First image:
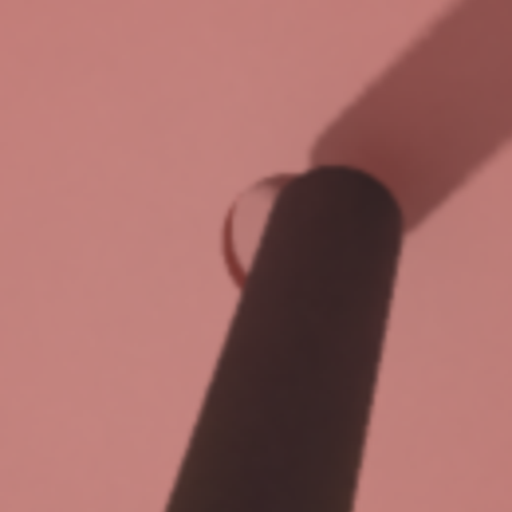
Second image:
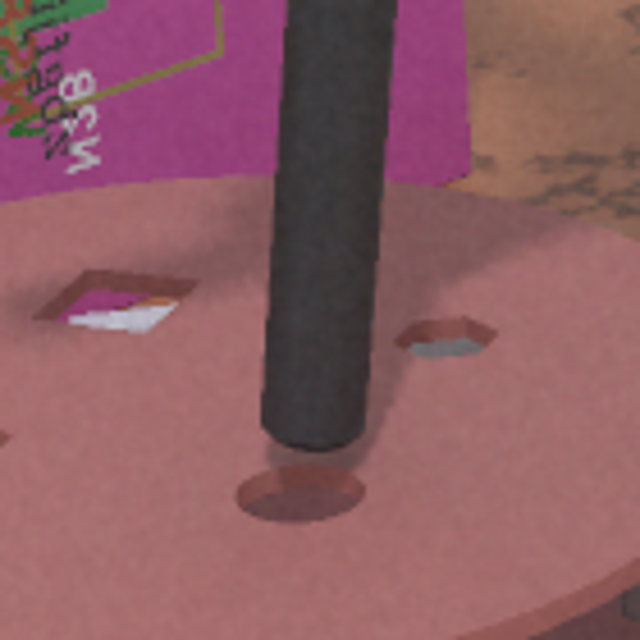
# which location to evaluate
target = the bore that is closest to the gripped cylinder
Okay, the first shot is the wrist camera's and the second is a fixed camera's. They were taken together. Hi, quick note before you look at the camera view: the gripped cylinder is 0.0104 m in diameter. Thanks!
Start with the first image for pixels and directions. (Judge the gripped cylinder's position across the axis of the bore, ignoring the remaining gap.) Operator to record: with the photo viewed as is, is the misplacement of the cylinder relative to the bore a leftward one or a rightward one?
Rightward

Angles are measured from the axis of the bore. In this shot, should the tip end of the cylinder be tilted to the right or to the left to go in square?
It should be tilted to the right.

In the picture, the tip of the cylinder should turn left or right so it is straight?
right

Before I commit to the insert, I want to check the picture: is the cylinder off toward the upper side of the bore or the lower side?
It's off toward the upper side in the picture.

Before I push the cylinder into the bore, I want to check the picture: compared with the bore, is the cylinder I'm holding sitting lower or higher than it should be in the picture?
higher
